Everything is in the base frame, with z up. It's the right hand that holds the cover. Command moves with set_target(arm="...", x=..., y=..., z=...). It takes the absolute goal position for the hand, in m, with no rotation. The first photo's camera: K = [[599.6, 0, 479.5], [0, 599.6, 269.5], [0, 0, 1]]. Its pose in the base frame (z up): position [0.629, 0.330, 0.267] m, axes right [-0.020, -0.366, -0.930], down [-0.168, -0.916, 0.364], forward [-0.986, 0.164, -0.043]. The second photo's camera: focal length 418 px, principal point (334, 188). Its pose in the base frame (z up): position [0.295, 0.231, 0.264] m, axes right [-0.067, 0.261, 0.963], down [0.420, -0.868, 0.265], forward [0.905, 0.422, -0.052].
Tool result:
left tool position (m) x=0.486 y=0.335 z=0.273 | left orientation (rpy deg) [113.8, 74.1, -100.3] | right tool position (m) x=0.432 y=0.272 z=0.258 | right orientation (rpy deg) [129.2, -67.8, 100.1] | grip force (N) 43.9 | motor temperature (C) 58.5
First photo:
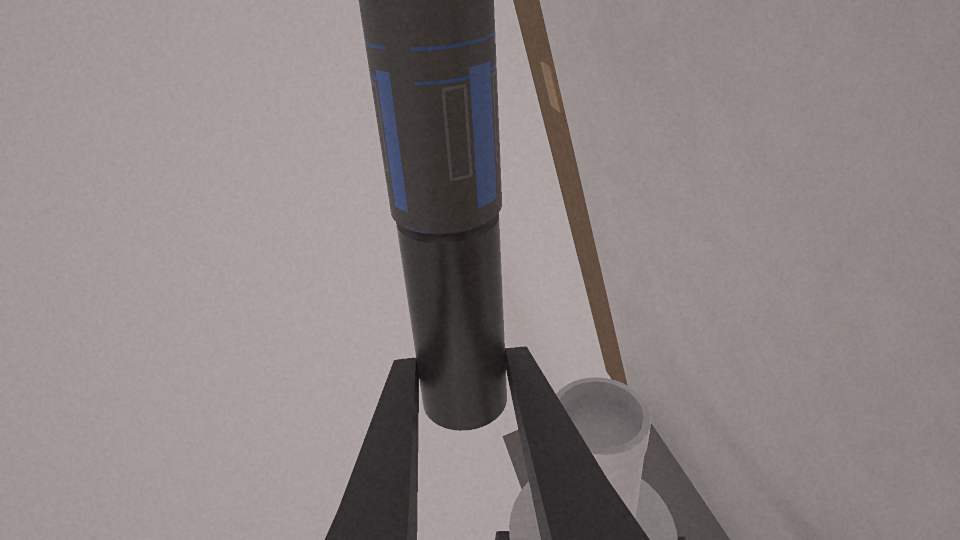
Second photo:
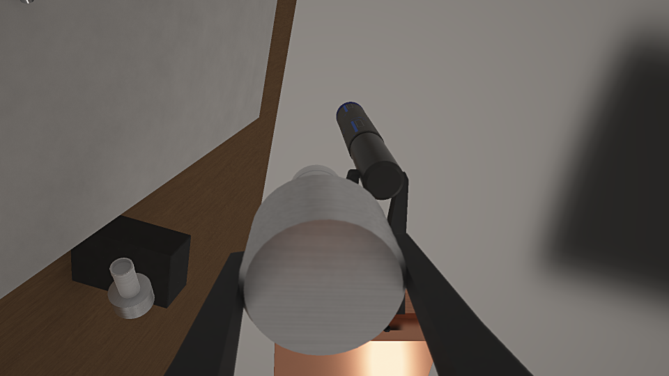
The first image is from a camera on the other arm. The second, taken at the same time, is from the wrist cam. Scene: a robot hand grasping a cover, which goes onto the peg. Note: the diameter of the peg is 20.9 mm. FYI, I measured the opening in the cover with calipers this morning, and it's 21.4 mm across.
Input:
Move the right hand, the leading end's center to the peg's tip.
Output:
set_target(arm="right", x=0.434, y=0.286, z=0.288)
